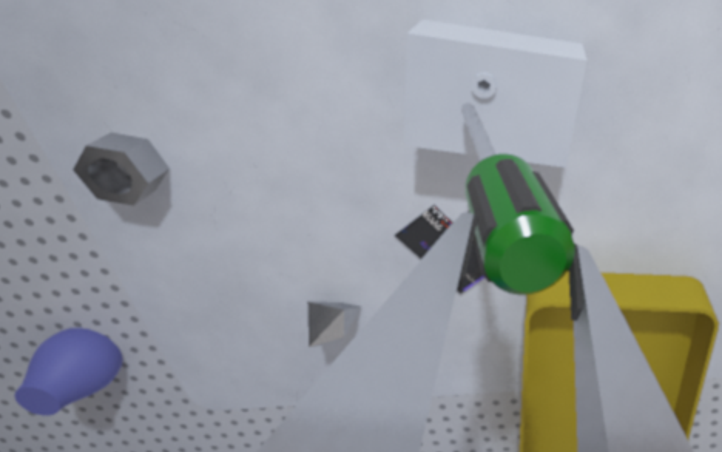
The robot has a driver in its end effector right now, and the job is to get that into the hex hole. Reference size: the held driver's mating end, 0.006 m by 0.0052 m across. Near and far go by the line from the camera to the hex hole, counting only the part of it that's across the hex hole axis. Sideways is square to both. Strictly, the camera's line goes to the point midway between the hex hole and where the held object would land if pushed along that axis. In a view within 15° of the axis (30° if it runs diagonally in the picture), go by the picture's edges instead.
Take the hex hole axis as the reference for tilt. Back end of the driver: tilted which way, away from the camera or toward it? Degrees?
Toward the camera, 9°
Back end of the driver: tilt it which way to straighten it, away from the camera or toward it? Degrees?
Away from the camera, 9°
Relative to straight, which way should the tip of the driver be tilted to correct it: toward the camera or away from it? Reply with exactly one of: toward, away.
toward
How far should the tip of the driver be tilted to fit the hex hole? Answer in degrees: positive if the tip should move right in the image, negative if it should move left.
+12°
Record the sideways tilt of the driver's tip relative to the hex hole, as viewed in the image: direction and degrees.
Left, 12°
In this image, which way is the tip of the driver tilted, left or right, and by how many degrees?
Left, 12 degrees
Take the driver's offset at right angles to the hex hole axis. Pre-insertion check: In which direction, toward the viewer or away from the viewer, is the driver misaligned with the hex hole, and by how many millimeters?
Away from the viewer, 10.5 mm
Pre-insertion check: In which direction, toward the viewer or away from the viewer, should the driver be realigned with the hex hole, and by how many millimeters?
Toward the viewer, 10.5 mm
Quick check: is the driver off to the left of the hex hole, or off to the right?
It's off to the left.
